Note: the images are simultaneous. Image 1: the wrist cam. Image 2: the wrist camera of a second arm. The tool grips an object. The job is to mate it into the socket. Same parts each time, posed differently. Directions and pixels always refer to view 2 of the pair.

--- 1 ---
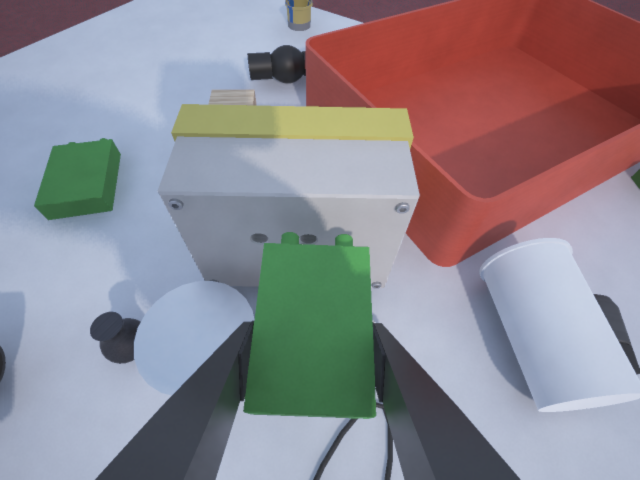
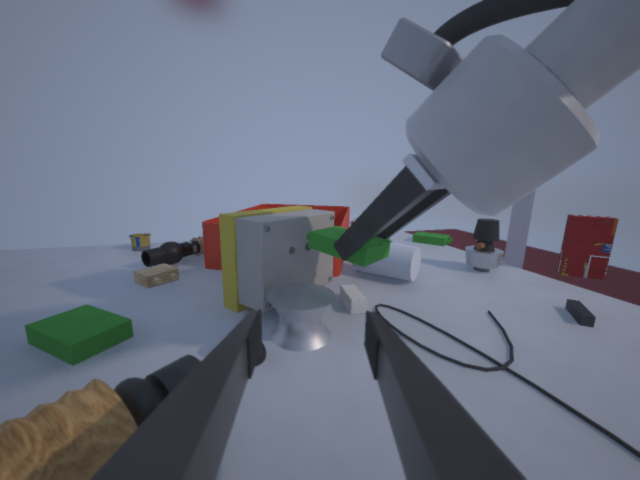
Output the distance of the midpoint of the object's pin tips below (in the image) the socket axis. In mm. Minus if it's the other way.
-15.9

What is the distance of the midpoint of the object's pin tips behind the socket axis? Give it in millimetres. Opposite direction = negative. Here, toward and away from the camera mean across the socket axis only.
10.4

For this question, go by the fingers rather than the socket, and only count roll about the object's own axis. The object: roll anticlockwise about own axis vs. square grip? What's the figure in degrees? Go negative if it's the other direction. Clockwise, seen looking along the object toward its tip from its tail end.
0.1
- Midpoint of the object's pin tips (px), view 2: (316, 233)

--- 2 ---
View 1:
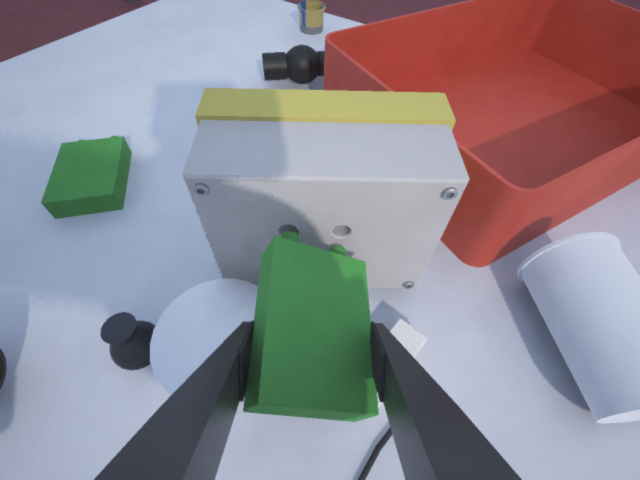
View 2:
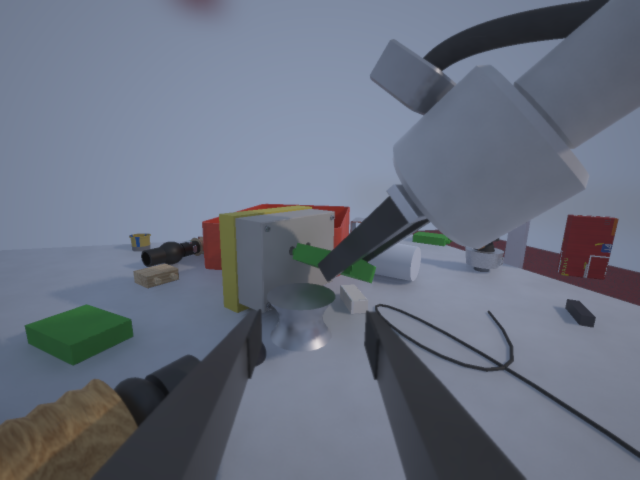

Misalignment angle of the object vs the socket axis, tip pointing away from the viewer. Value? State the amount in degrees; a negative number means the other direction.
-0.3

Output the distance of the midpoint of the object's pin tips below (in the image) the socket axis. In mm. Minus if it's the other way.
4.9

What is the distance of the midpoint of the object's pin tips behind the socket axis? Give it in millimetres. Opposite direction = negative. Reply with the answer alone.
1.6

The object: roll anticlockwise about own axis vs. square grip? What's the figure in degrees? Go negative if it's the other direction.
-25.4
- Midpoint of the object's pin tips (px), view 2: (301, 254)

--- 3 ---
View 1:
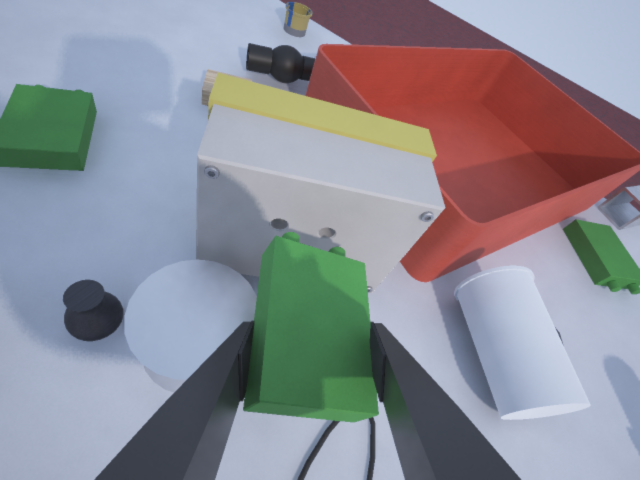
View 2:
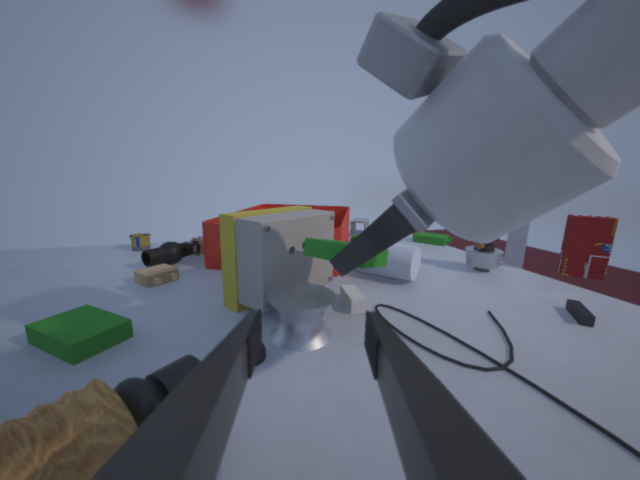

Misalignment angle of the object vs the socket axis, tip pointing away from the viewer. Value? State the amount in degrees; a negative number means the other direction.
0.0

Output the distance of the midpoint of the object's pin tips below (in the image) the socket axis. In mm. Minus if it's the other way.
-5.0

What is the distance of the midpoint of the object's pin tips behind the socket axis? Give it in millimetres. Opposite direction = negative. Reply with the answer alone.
2.7

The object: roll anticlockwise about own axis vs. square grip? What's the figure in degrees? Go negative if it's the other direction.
-26.6
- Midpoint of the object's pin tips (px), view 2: (311, 245)
